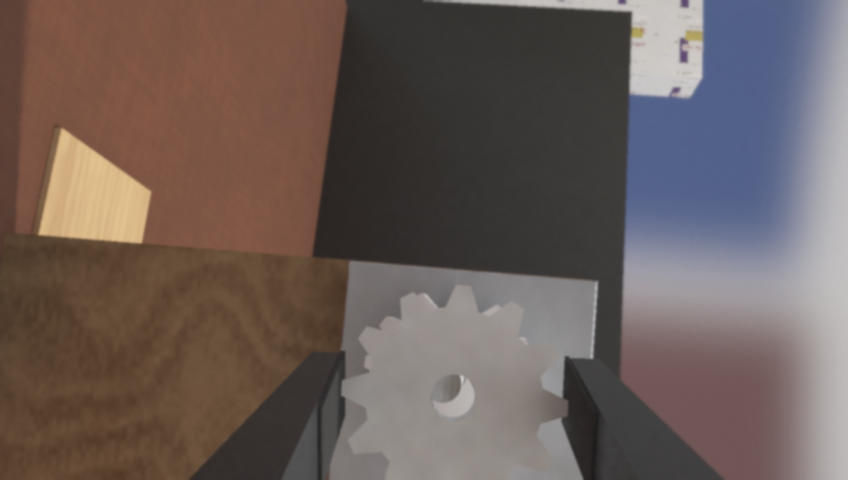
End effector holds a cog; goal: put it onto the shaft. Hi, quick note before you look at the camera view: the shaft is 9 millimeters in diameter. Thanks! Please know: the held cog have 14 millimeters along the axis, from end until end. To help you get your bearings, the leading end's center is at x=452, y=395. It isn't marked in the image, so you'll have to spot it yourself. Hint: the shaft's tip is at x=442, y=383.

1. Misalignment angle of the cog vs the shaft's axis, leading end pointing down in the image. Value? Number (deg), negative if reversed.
+3
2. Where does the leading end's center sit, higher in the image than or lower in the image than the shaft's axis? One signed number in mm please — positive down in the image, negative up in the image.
+1.9
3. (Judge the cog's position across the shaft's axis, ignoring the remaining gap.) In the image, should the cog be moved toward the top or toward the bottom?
Top
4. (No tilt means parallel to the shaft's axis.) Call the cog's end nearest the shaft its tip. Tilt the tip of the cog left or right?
Right
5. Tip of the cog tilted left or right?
Left
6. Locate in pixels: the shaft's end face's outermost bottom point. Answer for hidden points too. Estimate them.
x=442, y=402
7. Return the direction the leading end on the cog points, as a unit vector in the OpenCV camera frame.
[0.02, 0.15, 0.99]
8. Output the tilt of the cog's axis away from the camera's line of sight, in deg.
3°
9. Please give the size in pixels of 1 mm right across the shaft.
4.2
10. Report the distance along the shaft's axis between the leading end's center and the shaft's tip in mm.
Unclear when looking along the axis: roughly 0 to 13 mm. A side view would settle it.
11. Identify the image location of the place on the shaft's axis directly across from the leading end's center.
x=440, y=386
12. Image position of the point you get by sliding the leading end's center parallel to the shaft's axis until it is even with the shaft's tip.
x=454, y=391
